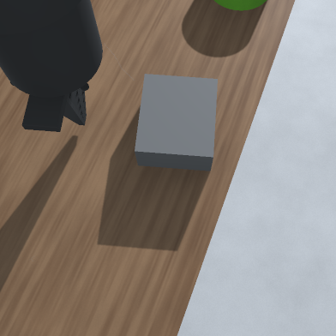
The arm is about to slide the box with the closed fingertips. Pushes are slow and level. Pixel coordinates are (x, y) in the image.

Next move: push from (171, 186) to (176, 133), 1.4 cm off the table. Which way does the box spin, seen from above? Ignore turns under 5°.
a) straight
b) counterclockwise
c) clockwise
a
